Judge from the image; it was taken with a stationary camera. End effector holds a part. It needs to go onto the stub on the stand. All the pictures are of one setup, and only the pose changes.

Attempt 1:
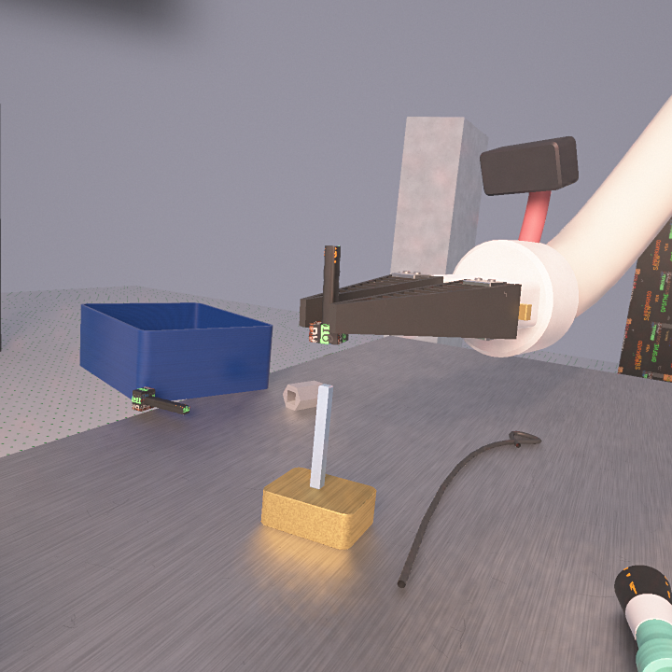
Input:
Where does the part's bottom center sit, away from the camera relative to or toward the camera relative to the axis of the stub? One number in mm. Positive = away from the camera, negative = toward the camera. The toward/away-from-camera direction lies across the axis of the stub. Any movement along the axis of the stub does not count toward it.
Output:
-1.5

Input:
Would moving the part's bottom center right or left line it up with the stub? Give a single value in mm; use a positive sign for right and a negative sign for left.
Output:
0.6

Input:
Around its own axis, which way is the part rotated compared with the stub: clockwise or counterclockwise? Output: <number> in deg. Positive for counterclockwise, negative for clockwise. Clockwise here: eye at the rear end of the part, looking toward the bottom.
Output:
3

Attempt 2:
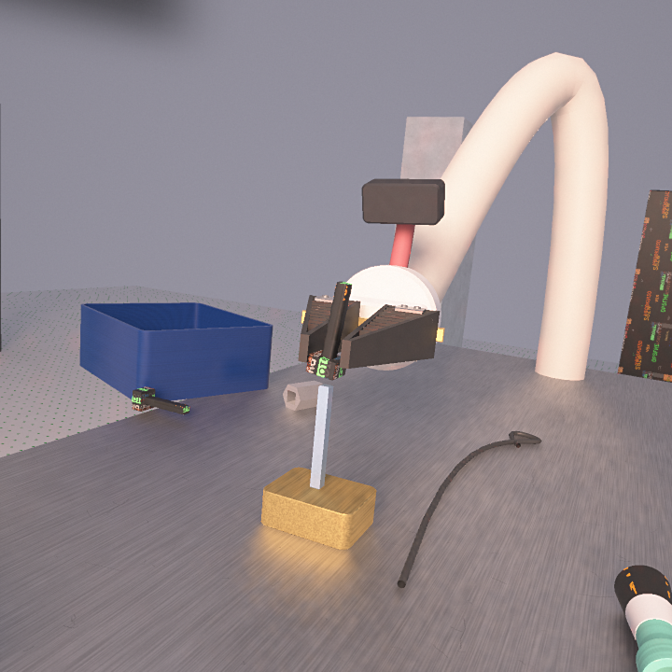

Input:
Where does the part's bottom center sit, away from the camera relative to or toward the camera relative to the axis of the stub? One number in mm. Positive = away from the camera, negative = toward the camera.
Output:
0.7

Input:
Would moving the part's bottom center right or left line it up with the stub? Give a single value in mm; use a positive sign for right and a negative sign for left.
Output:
0.9

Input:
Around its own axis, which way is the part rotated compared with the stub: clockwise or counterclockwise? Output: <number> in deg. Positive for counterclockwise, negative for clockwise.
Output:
0

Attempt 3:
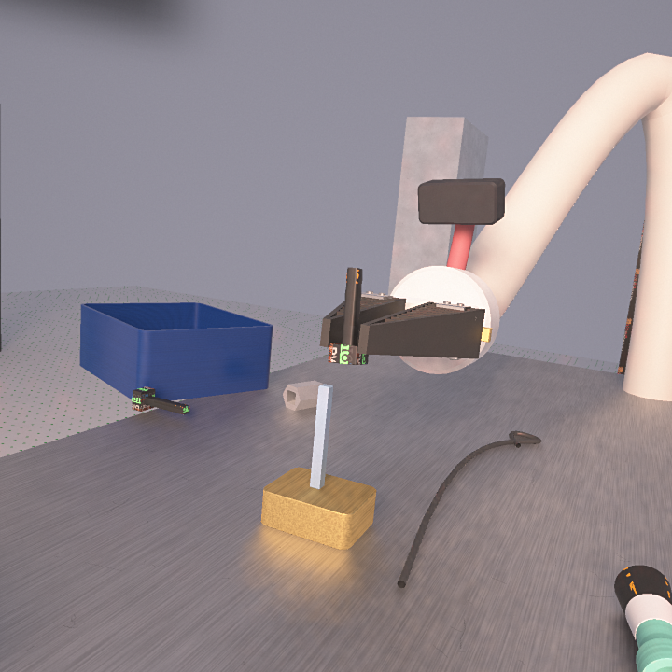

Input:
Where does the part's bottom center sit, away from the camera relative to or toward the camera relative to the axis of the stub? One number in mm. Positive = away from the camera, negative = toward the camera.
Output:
-4.7

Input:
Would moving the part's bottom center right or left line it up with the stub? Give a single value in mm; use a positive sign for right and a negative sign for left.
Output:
-9.2

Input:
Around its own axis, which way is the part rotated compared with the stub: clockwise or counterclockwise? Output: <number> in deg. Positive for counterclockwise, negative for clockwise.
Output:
0

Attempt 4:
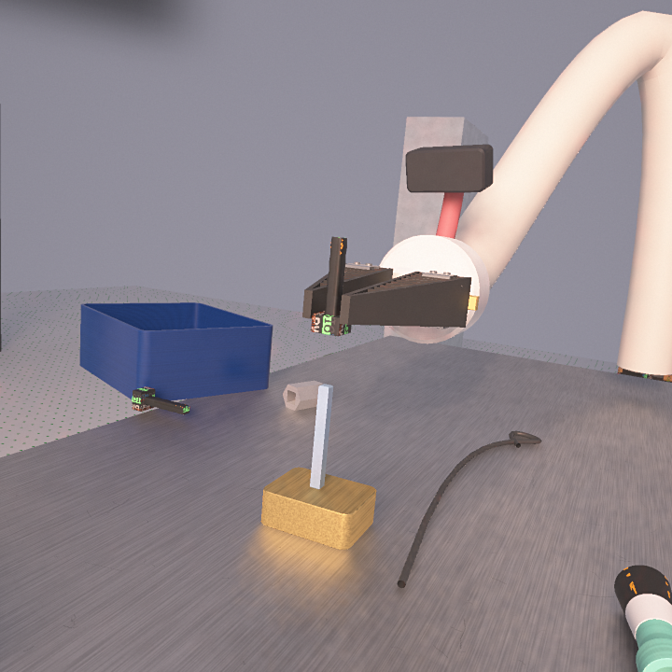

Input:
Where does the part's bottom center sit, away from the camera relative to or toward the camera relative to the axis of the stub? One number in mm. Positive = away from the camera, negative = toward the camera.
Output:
0.0

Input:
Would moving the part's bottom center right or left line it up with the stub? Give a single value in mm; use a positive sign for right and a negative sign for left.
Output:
0.0

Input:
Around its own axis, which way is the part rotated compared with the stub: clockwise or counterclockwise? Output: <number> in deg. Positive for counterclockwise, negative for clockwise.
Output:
0

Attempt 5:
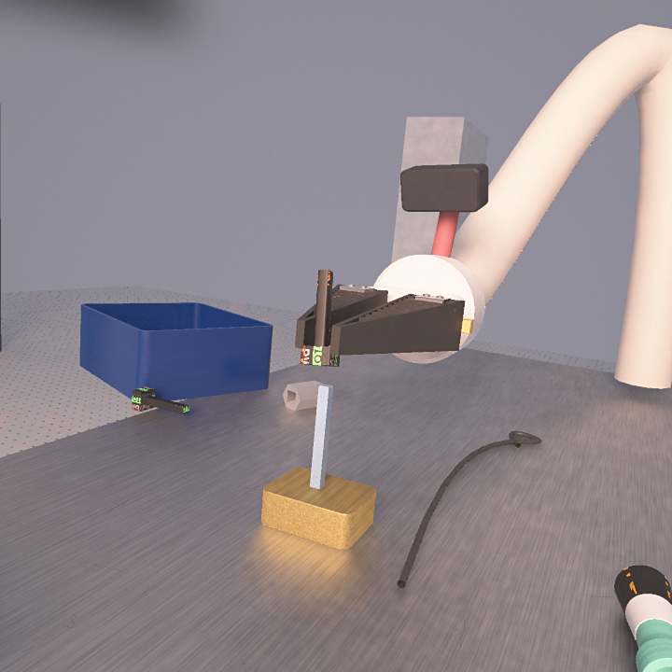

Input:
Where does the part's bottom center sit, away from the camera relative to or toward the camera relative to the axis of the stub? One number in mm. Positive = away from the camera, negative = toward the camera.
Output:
-7.1

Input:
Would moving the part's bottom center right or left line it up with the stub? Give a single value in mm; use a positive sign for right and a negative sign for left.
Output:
3.7

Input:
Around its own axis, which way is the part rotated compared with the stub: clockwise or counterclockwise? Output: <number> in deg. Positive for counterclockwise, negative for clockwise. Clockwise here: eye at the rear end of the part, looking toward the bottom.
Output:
6

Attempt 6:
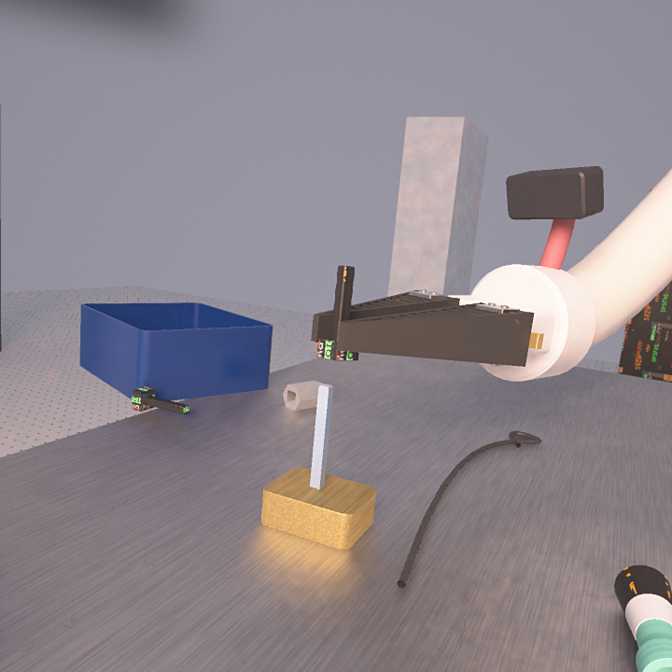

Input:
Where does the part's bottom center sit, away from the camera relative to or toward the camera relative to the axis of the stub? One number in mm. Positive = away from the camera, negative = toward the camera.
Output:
2.7

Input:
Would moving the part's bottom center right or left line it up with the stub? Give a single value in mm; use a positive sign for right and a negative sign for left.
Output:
-4.1

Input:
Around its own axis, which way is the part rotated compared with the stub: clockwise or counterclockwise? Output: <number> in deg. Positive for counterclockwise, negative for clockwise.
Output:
-23

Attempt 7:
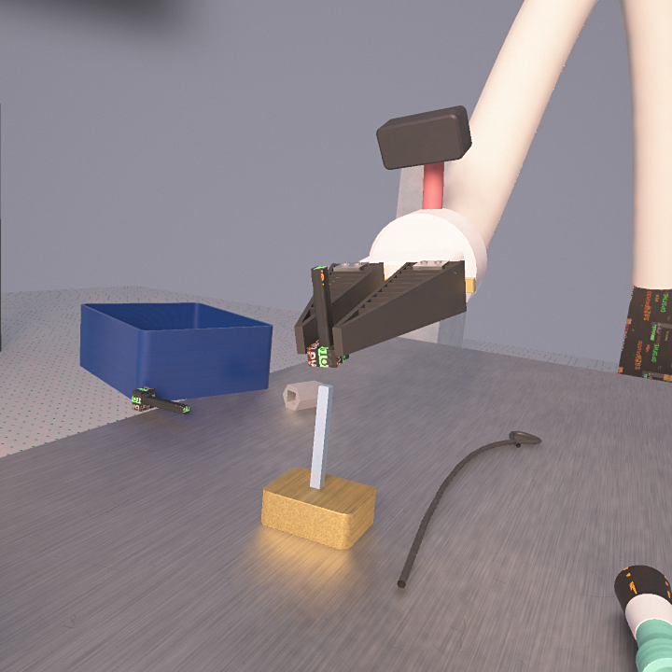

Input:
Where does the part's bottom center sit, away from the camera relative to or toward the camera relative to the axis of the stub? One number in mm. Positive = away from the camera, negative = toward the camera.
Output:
-6.8

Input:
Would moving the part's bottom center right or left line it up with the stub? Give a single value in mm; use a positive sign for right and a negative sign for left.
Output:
-0.4

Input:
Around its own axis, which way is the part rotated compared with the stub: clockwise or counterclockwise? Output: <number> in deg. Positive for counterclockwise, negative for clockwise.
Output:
1
